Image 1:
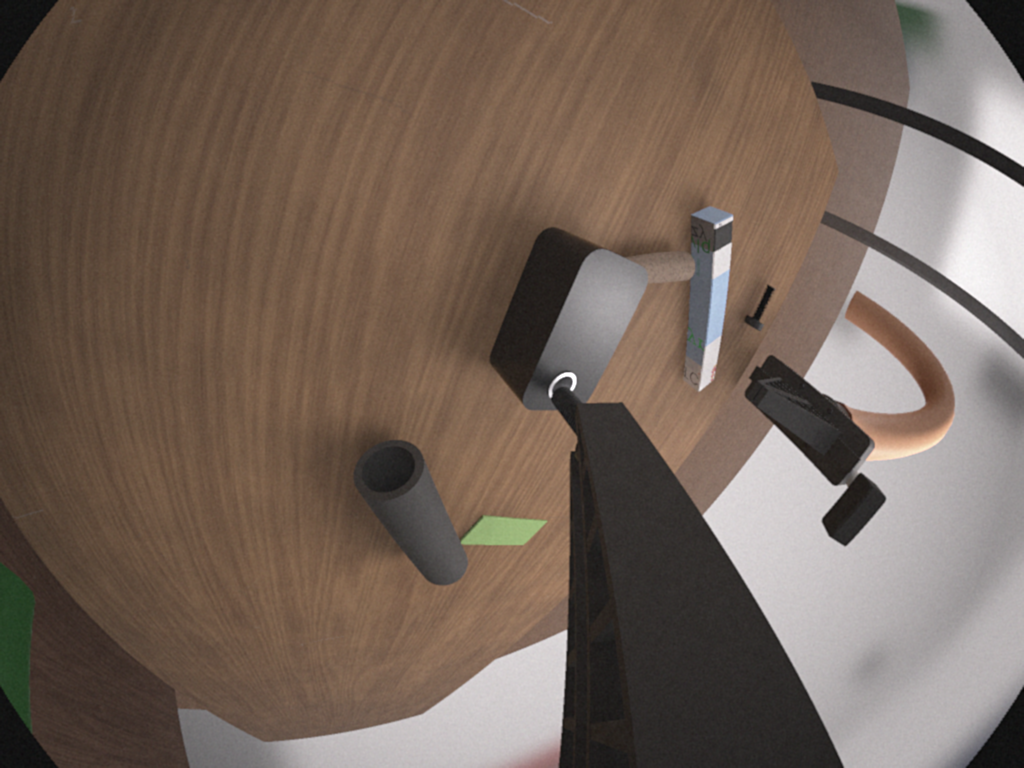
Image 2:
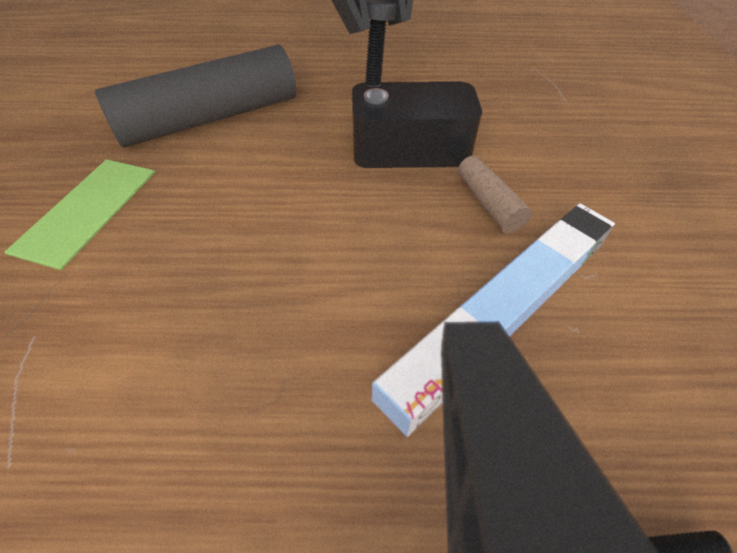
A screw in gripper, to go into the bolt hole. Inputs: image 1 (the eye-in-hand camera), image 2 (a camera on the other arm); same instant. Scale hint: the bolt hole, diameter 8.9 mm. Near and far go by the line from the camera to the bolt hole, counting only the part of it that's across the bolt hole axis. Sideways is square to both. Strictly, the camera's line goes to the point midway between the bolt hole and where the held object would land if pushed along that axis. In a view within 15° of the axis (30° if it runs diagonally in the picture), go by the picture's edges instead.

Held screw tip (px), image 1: (561, 396)
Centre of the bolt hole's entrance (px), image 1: (562, 386)
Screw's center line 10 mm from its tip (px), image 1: (573, 411)
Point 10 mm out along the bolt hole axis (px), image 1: (579, 403)
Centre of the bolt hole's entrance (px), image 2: (376, 94)
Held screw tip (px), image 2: (372, 84)
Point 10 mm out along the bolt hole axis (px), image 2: (376, 74)
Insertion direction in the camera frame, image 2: [-0.01, 0.62, 0.79]
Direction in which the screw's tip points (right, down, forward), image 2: [-0.08, 0.79, 0.61]
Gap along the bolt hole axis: 3.5 mm
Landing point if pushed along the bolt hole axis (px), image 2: (372, 92)
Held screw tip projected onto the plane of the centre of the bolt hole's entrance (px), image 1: (555, 390)
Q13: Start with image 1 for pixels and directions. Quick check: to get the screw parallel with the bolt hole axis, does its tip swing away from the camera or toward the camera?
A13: Toward
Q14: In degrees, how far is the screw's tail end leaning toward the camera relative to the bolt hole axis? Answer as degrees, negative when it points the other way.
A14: 14
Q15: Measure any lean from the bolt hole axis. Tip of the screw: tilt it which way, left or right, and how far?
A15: 3° to the left
